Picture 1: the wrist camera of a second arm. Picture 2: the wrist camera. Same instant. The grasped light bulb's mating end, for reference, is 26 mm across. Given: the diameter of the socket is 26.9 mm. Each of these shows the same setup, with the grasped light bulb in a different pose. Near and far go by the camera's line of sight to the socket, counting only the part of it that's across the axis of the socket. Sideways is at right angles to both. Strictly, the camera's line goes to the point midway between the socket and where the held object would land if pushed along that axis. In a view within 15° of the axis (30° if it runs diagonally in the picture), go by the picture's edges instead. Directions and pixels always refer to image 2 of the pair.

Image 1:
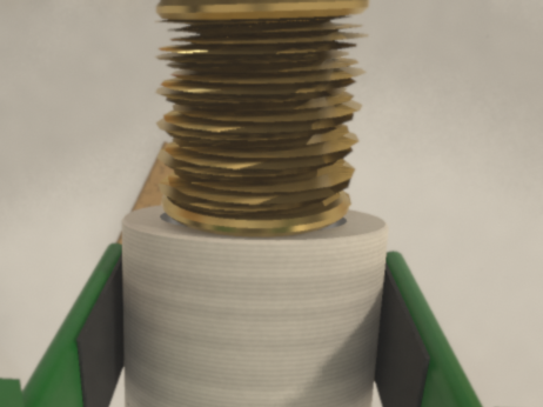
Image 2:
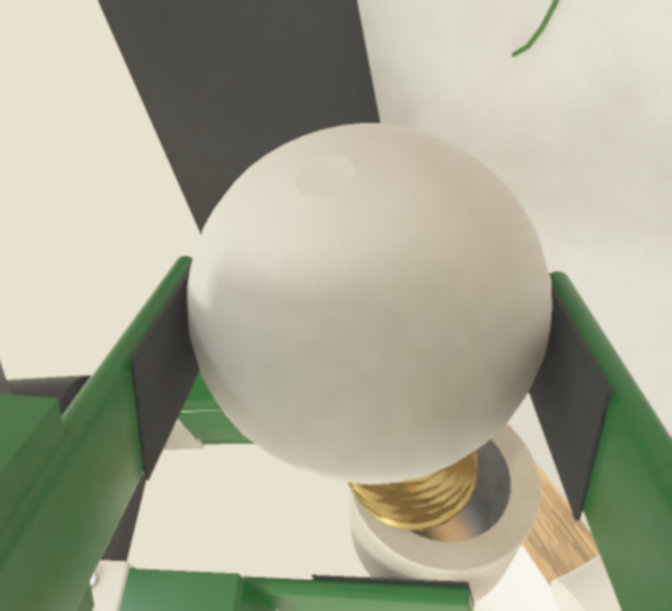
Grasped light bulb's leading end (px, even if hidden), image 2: [412, 469]
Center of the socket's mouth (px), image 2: [441, 475]
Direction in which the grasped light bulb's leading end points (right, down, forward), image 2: [0.29, 0.60, 0.75]
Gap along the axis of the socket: 2 mm

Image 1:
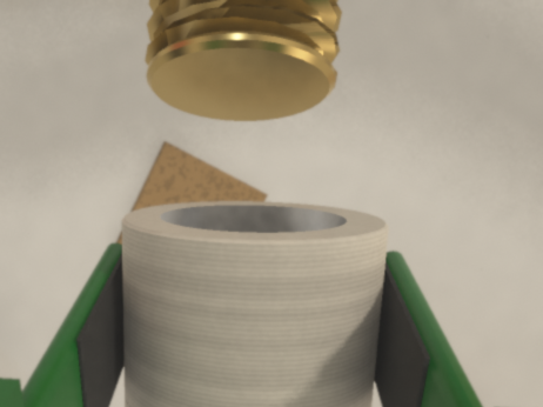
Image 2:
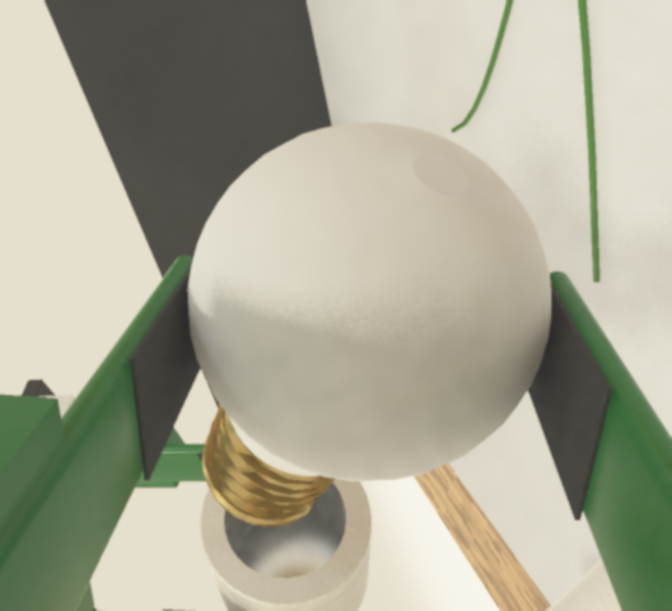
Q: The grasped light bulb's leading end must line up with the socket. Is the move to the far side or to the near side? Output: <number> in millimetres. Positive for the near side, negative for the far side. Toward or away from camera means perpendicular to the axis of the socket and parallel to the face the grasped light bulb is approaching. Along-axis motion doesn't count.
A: 3
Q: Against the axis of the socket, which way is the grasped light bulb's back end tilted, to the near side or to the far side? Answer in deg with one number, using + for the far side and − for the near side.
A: -7
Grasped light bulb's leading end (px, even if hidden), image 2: [262, 466]
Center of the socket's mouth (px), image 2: [284, 516]
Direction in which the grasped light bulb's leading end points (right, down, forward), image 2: [-0.25, 0.59, 0.76]
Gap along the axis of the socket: 18 mm

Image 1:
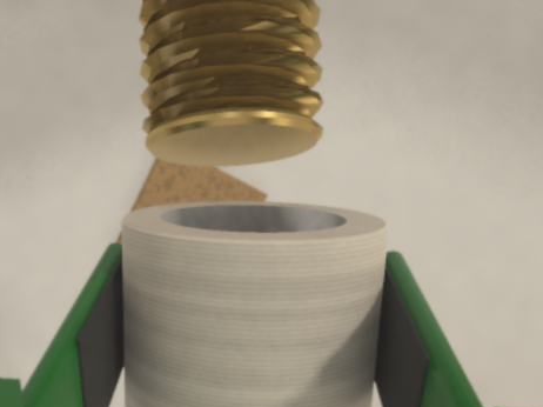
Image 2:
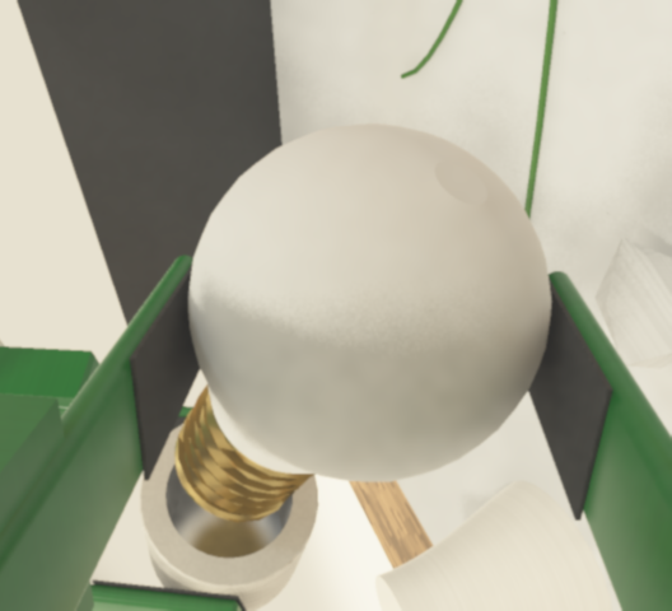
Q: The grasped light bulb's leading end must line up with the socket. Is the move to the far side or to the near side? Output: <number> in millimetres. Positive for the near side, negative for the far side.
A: 3
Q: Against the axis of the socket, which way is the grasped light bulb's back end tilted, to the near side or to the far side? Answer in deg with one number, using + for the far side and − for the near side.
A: 3
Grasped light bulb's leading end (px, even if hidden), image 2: [233, 460]
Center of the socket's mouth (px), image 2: [229, 492]
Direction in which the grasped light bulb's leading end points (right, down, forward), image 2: [-0.36, 0.57, 0.74]
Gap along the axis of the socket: 10 mm

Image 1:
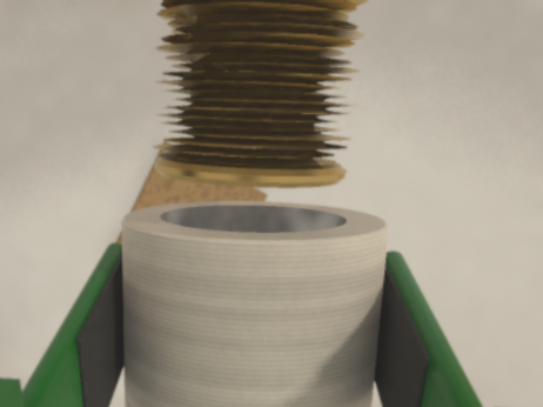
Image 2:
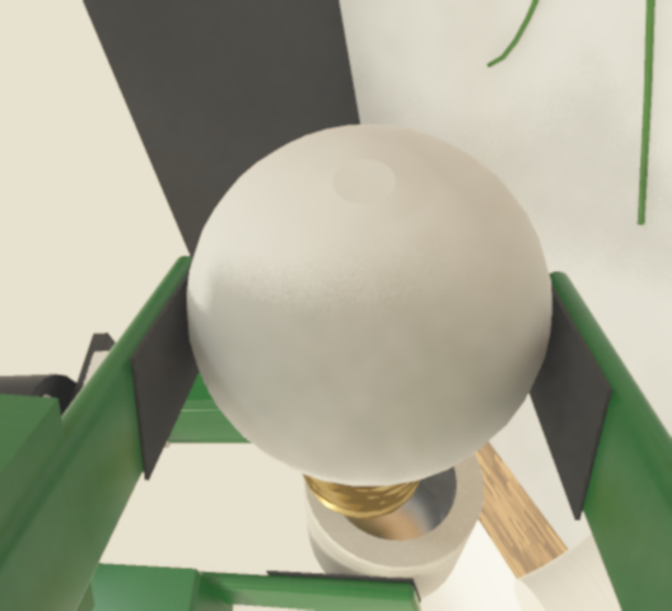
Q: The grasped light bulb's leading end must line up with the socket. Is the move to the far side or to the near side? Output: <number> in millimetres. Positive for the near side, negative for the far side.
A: 0
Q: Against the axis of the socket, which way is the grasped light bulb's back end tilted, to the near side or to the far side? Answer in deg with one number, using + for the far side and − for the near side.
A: -2
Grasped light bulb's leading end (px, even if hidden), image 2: [360, 458]
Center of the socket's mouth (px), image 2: [391, 476]
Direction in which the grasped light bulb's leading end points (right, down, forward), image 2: [0.11, 0.57, 0.82]
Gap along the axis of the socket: 6 mm

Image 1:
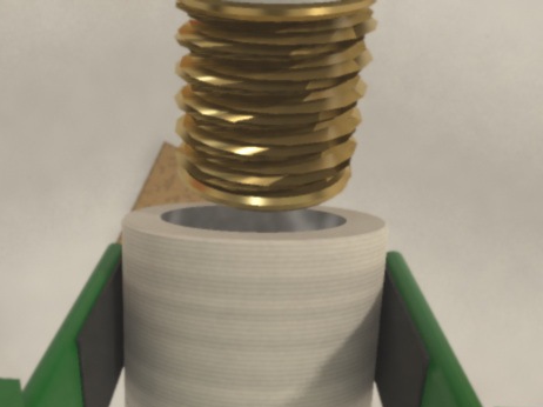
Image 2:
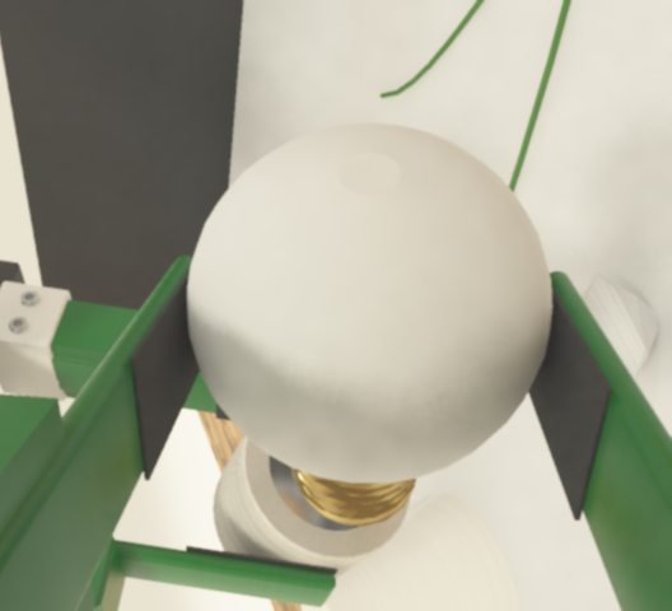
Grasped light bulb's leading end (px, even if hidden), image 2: [353, 465]
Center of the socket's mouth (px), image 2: [329, 467]
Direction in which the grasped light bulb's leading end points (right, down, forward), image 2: [0.09, 0.59, 0.80]
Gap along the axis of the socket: 6 mm
